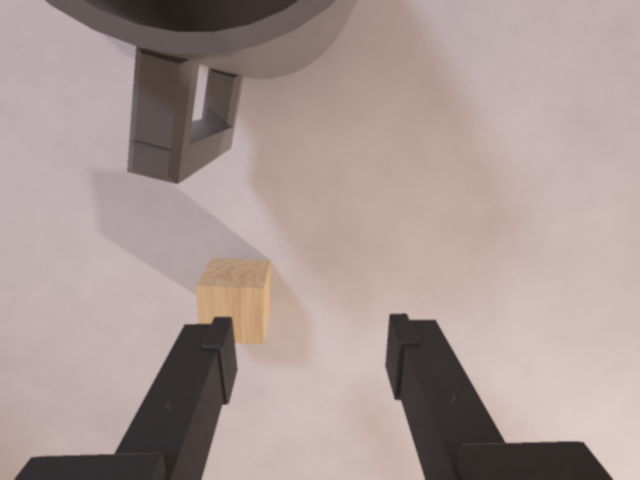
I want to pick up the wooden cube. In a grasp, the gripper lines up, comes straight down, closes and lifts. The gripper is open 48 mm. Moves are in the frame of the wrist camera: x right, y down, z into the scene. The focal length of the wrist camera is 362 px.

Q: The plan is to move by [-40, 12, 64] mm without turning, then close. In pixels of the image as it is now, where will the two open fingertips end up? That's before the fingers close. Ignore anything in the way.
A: [184, 331] and [281, 330]

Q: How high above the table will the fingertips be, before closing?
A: 22 mm

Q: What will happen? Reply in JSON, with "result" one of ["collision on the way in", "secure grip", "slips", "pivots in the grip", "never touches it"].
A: {"result": "secure grip"}

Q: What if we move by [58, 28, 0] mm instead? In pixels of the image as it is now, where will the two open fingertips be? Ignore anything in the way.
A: [417, 431] and [567, 427]

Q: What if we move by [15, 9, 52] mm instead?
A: [295, 331] and [399, 329]

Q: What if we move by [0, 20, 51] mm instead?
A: [261, 354] and [366, 352]

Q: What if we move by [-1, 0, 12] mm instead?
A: [240, 333] and [378, 331]
